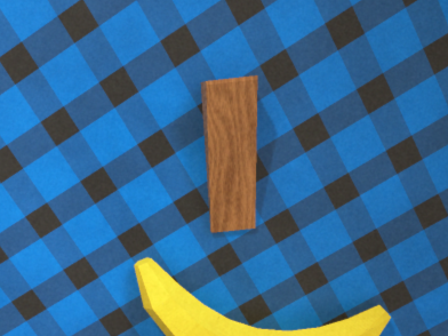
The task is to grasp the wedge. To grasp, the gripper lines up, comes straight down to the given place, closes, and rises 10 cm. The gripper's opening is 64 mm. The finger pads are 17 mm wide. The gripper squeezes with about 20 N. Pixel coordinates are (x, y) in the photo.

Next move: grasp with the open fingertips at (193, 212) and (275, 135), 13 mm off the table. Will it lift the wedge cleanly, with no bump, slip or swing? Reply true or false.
false
